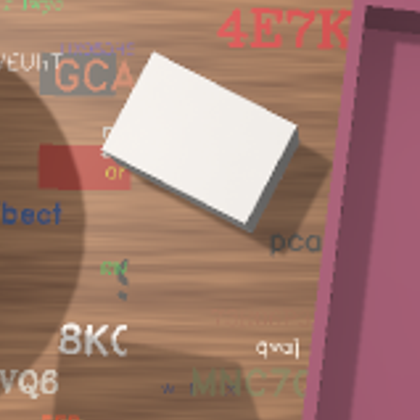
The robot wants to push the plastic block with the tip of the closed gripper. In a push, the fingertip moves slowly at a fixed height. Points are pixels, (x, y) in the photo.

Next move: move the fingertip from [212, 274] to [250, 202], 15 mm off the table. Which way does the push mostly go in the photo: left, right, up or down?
up

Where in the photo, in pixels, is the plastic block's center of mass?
[204, 145]

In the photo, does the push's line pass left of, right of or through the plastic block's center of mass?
Right of it

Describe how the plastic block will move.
It slides, and turns counterclockwise by about 20° (seen from above).
